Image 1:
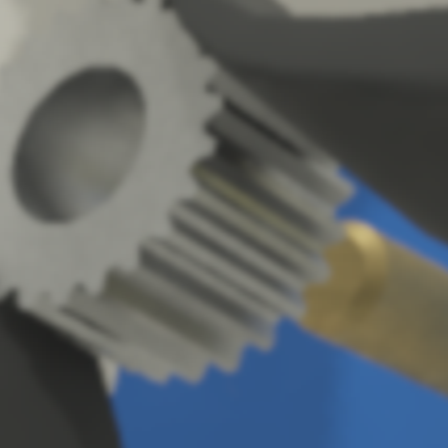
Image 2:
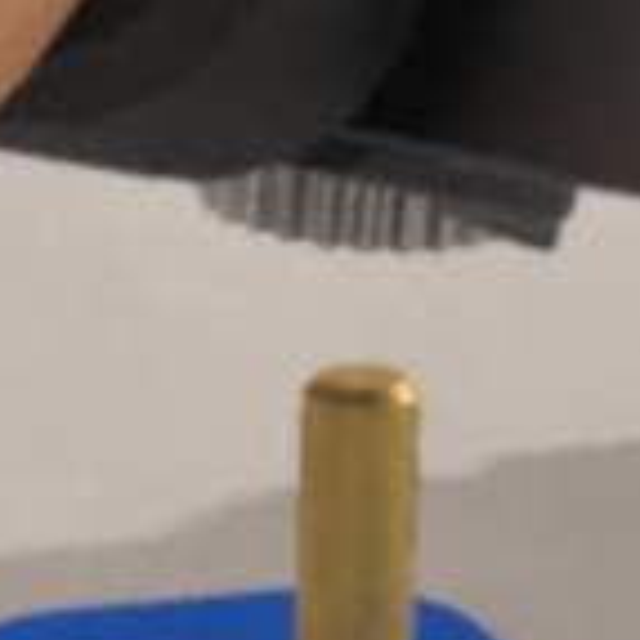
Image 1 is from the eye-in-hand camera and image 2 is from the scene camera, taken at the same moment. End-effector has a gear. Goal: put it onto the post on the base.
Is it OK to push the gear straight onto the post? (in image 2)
No. Tilt the gear's rear end 4° left, pivoting on its leading end. Then slide it straight on.
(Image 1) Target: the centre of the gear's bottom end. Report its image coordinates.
(206, 224)
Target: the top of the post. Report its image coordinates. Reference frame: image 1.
(326, 273)
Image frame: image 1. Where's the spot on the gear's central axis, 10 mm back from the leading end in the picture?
(116, 168)
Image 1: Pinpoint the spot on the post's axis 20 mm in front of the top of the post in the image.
(145, 180)
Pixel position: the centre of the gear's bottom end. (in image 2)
(356, 209)
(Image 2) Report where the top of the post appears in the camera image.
(361, 376)
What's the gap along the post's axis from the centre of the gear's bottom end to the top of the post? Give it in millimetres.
12.6 mm
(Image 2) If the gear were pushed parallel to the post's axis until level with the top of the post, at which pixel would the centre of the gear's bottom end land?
(351, 374)
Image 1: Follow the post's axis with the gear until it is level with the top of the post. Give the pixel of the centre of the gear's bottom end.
(318, 280)
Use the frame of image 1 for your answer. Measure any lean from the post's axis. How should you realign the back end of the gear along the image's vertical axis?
Tilt it down
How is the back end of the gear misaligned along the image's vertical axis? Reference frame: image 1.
Tilted up
